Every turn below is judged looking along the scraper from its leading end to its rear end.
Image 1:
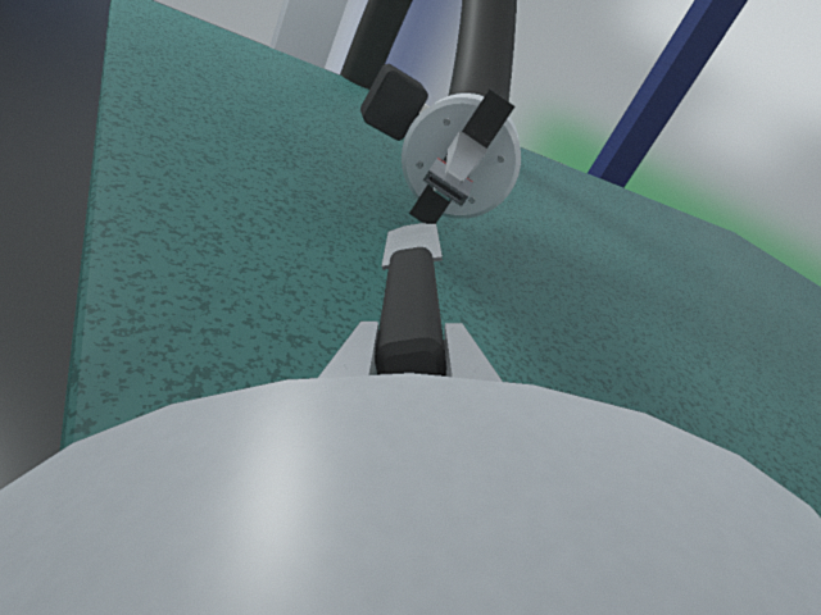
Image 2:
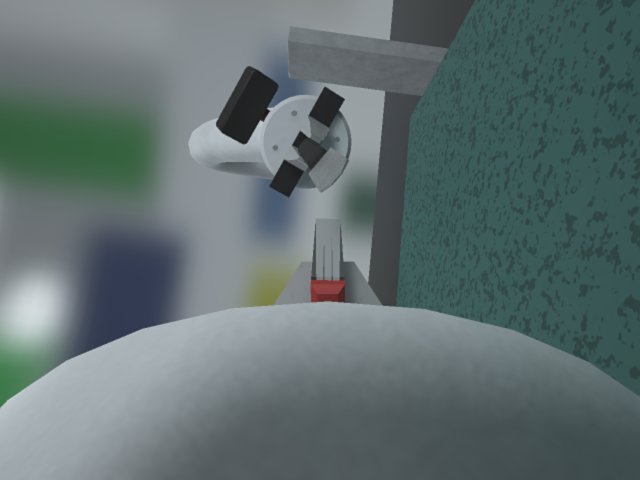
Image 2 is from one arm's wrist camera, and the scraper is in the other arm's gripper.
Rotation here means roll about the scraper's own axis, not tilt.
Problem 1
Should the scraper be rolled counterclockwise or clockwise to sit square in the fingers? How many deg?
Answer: 11° counterclockwise
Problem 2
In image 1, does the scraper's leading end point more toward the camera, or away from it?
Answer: away
